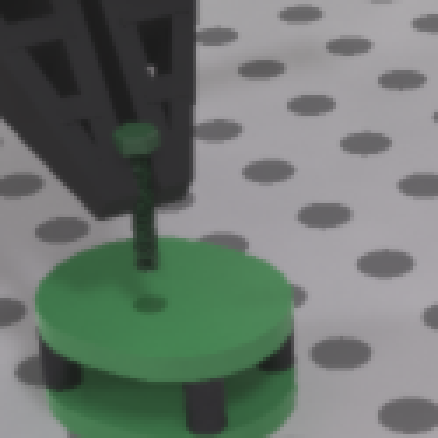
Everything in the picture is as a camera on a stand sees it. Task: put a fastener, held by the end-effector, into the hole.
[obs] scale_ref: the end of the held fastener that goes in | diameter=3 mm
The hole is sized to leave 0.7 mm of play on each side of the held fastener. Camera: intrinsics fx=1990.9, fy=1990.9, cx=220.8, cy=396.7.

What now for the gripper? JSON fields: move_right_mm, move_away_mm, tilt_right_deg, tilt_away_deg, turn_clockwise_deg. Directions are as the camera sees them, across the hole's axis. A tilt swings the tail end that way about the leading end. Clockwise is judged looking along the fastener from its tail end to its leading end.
{"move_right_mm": 0.0, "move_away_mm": 0.0, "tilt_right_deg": 0, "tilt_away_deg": 0, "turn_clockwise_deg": 0}
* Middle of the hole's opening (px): (151, 304)
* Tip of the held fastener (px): (147, 267)
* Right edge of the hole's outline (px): (168, 302)
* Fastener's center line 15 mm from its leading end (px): (137, 153)
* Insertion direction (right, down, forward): [0.06, 0.84, 0.54]
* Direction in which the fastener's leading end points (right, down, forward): [0.06, 0.84, 0.54]
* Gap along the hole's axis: 5.2 mm
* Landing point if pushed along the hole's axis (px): (151, 304)
